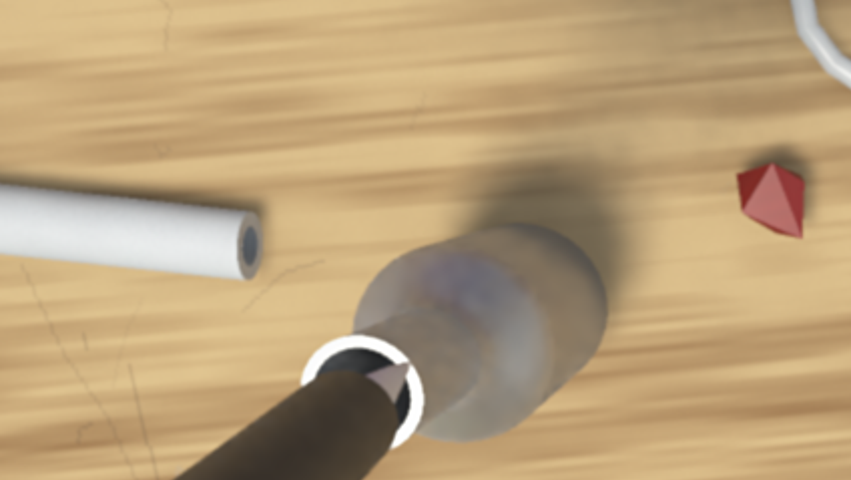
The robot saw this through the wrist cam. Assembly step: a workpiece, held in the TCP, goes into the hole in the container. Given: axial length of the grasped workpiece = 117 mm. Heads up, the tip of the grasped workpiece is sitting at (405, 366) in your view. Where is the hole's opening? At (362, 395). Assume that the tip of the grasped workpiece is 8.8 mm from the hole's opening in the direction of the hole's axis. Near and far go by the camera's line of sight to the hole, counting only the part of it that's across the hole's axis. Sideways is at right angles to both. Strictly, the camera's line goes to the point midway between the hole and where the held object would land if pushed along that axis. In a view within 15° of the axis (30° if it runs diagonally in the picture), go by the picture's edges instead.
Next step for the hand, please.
Swing the workpiece's rear end 4 degrees toward the top of the picture and 4 degrees away from the viewer, pivoting on its tip. Move the workpiece 1.11 cm away from the viewer. Then guide it straight in.
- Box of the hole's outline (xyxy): [311, 346, 412, 443]
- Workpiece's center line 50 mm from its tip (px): (320, 442)
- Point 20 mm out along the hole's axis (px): (317, 419)
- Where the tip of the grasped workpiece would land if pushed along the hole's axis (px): (421, 357)
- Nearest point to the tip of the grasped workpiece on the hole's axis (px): (343, 405)
